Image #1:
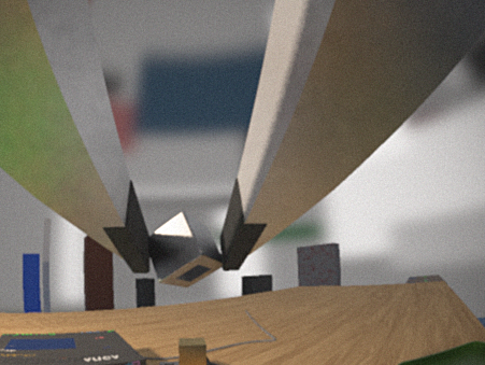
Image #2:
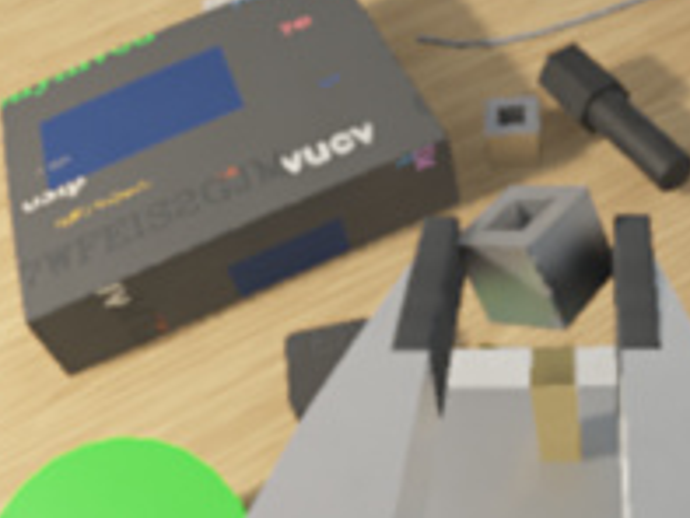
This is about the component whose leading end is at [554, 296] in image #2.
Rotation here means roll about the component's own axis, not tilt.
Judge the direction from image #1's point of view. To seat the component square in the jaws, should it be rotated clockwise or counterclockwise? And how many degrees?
33.6° clockwise
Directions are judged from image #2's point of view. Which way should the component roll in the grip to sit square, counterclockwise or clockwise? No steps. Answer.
counterclockwise
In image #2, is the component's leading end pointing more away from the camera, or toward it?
away
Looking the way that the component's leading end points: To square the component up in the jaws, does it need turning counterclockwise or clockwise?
counterclockwise
